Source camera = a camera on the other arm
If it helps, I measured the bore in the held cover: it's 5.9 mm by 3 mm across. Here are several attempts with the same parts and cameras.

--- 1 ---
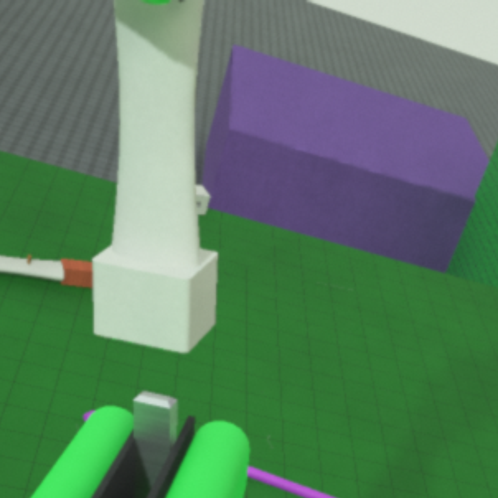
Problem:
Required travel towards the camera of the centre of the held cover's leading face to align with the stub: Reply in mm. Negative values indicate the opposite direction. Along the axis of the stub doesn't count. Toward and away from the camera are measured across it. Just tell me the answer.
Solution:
0.0
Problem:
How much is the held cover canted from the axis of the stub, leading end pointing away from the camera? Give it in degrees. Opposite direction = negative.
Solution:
0.0

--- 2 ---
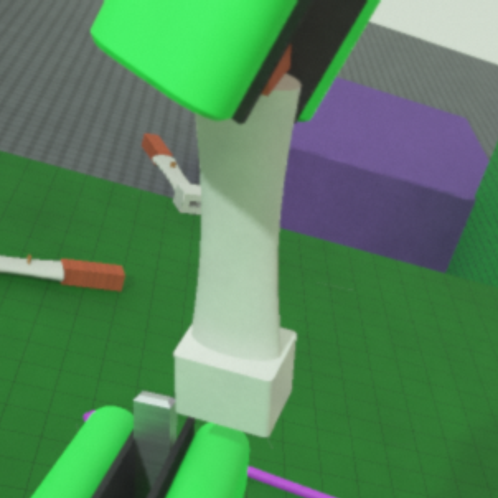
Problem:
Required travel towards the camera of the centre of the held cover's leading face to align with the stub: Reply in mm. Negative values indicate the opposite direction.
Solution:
-4.0
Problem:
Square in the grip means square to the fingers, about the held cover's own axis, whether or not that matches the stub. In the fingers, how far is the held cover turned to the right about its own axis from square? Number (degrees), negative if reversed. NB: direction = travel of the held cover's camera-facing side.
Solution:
2.0
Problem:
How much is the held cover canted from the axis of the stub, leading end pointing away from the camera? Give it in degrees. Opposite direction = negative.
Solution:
14.9

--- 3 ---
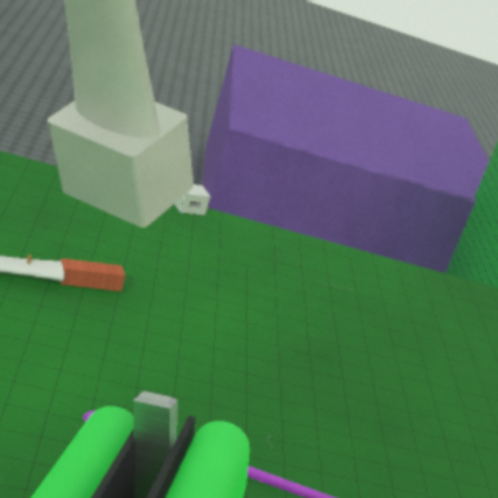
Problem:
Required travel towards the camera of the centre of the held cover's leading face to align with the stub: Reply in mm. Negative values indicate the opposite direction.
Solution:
1.8
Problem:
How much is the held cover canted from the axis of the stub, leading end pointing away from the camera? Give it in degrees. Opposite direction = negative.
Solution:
18.3

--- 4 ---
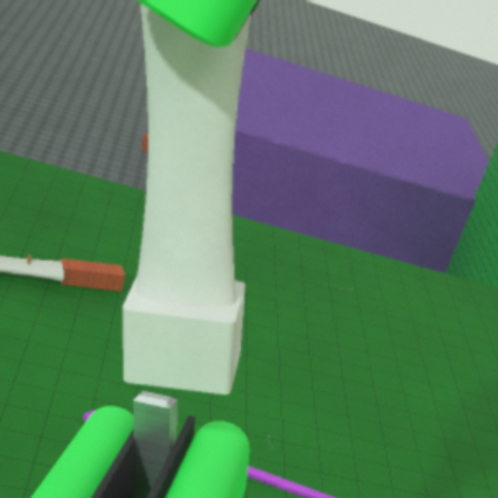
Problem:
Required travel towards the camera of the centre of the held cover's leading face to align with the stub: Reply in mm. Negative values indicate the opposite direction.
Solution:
-9.5
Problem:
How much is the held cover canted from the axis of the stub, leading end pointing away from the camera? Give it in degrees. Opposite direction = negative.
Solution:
5.3

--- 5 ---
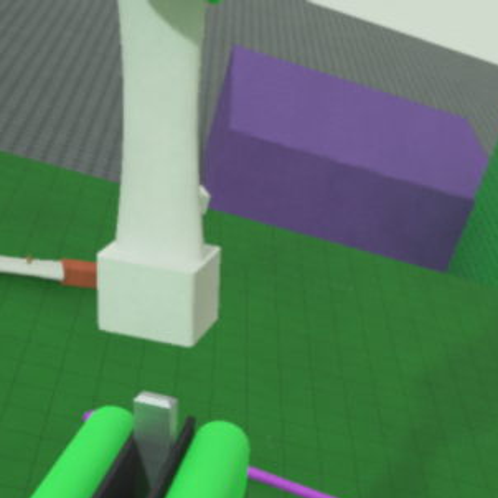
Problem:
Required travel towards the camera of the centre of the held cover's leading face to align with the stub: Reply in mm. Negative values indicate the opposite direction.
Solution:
1.2
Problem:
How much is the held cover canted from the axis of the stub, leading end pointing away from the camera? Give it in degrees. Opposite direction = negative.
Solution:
0.0

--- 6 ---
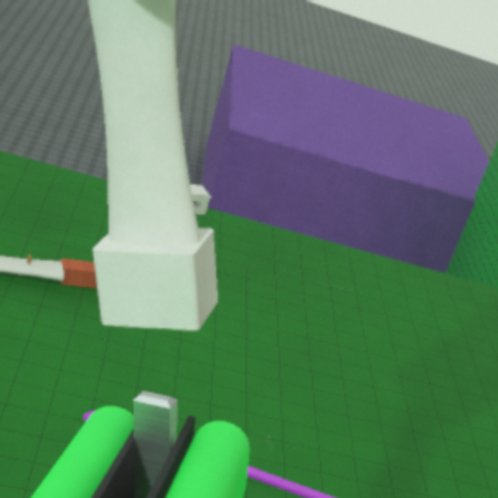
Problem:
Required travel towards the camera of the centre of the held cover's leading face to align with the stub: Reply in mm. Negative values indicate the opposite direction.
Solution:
1.4
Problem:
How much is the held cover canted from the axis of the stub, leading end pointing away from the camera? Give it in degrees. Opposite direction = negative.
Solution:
-2.0

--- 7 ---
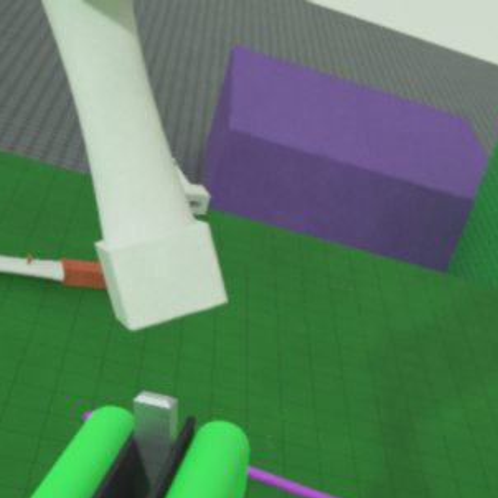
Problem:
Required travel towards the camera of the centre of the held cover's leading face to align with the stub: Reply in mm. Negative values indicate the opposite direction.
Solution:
-0.8
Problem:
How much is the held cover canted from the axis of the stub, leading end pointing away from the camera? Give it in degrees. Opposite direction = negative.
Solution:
-12.0

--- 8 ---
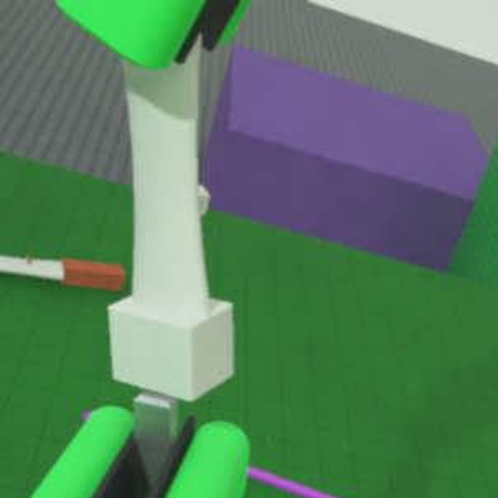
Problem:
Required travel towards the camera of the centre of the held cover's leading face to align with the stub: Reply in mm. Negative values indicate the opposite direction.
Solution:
-0.9
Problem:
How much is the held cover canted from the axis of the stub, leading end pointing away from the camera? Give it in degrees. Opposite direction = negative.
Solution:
-3.2
